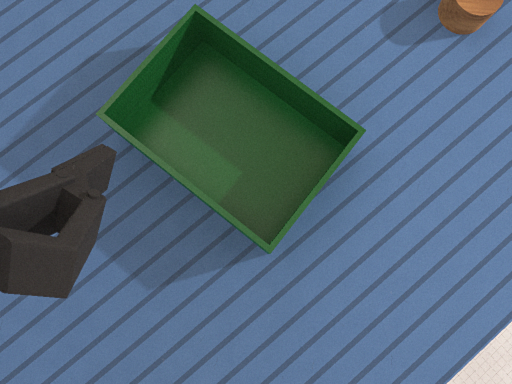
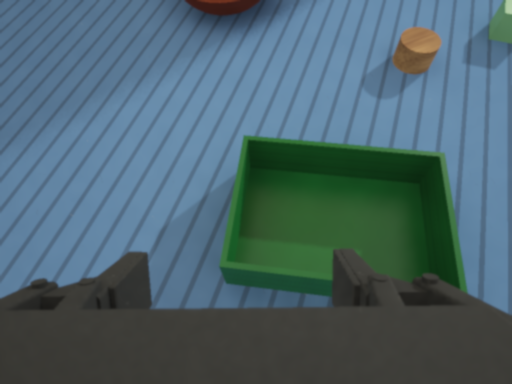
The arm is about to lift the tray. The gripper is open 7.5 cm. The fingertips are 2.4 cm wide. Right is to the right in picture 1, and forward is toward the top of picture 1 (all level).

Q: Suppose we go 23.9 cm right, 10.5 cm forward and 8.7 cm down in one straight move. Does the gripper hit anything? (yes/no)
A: no
